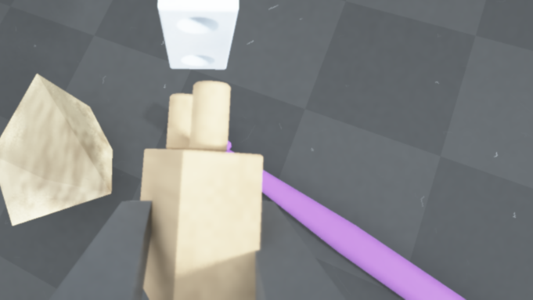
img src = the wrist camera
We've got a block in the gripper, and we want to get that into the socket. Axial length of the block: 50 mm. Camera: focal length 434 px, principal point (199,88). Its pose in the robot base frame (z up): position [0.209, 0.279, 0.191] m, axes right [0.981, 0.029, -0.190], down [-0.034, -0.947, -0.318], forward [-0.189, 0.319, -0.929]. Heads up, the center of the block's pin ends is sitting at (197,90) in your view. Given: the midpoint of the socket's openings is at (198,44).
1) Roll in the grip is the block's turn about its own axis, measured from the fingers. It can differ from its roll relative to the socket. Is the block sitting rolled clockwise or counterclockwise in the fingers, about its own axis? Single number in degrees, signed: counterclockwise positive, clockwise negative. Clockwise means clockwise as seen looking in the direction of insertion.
-17
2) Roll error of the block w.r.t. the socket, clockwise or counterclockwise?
Clockwise
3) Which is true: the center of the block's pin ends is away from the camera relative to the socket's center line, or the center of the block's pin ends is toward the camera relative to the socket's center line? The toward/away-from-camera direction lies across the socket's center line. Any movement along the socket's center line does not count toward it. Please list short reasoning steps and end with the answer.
Tip at (197,90), socket at (198,44)
Gap along the axis ≈ 9.1 mm
Pushed straight in, it lands at (197,56)
Its miss has a component of 11.2 px away from the camera
Scale that way ≈ 1.35 px/mm
Offset = 11.2 / 1.35 = 8.3 mm
Answer: Away
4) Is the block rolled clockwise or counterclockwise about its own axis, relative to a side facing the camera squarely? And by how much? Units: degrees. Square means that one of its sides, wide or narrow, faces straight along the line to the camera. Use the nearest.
Clockwise, 16°
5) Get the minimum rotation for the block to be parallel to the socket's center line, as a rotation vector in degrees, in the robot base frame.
[-5, 0, 4]
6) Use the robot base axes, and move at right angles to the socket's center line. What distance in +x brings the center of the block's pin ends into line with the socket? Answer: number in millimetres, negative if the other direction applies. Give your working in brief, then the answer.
Move right ≈ 0.1 mm, along [0.98, 0.01, -0.20]
Move away from the camera ≈ -8.3 mm, along [-0.20, 0.07, -0.98]
x: 0.1 × 0.98 + -8.3 × -0.2 = 1.8 mm
Answer: 1.8
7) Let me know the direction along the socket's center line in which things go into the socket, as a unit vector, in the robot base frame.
[0.00, 1.00, 0.07]
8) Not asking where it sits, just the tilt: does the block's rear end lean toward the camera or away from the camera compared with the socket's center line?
Away
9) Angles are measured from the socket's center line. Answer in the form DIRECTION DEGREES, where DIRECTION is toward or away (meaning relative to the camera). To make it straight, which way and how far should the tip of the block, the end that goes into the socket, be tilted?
away 6
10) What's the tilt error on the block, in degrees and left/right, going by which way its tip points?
3° right
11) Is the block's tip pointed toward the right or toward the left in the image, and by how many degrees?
Toward the right, 3°
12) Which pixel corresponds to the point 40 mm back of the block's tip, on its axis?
(186,255)
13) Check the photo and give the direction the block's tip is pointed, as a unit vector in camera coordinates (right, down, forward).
[0.06, -0.99, 0.15]
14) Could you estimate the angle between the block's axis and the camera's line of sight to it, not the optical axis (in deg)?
82°
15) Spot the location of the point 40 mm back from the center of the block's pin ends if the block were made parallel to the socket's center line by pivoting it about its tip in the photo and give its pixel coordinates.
(194,259)
